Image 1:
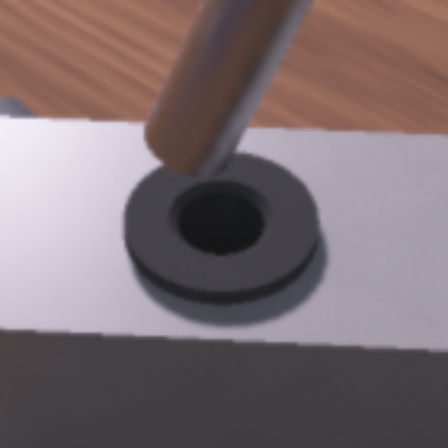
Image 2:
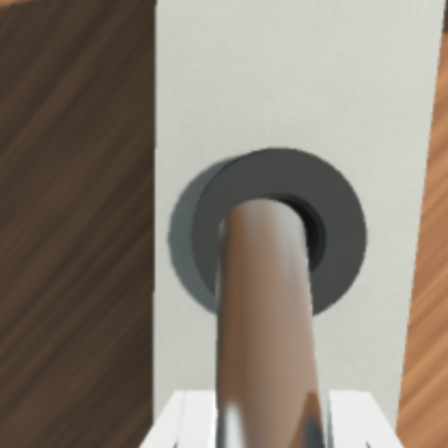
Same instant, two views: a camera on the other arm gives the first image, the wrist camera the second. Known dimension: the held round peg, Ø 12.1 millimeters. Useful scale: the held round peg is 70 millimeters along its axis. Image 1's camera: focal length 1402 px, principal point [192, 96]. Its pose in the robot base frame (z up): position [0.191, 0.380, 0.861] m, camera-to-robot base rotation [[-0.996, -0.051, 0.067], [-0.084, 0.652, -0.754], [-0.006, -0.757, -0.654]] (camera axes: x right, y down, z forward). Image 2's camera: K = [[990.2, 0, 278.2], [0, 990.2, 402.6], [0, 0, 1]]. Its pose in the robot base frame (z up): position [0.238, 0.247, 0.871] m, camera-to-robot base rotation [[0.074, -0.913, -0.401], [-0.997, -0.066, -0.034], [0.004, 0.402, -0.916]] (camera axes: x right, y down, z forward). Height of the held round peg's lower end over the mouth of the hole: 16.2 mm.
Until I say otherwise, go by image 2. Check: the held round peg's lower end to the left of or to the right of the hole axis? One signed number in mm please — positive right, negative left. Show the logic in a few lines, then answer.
Leading end at [261, 236], hole at [279, 240]
Gap along the axis ≈ 16.2 mm
Pushed straight in, it lands at [262, 210]
Its miss has a component of 16.4 px left
Scale that way ≈ 6.49 px/mm
Offset = 16.4 / 6.49 = 2.5 mm
So: -2.5

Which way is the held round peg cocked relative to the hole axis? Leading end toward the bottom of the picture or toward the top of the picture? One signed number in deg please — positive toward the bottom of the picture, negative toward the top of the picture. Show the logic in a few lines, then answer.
Leading end at [261, 236]
30 mm back along its center line: [267, 386]
If it were straight, that would be at [258, 304]
The difference has a component of 87.9 px toward the bottom of the picture
At about 8.26 px/mm, that's 87.9 / 8.26 = 10.6 mm
Its back end leans asin(10.6 / 30) = 21° that way, so its leading end points toward the top of the picture
So: -21

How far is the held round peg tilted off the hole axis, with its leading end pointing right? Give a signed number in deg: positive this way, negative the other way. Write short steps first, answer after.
Leading end at [261, 236]
30 mm back along its center line: [267, 386]
If it were straight, that would be at [258, 304]
The difference has a component of 8.2 px right
At about 8.8 px/mm, that's 8.2 / 8.8 = 0.9 mm
Its back end leans asin(0.9 / 30) = 2° that way, so its leading end points left
So: -2

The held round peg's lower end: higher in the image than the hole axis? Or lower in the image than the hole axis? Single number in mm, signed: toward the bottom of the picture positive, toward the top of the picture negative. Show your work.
Leading end at [261, 236], hole at [279, 240]
Gap along the axis ≈ 16.2 mm
Pushed straight in, it lands at [262, 210]
Its miss has a component of 29.6 px toward the top of the picture
Scale that way ≈ 6.41 px/mm
Offset = 29.6 / 6.41 = 4.6 mm
So: -4.6
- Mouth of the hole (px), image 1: [221, 217]
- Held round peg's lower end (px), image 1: [186, 144]
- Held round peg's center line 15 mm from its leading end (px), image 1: [228, 58]
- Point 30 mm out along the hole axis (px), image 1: [223, 49]
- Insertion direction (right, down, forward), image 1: [0.01, 0.76, 0.65]
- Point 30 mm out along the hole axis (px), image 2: [280, 299]
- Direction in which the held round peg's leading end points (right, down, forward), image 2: [-0.03, -0.70, 0.71]
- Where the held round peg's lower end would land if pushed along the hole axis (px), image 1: [187, 230]

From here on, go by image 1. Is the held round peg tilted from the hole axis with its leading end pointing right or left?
Left
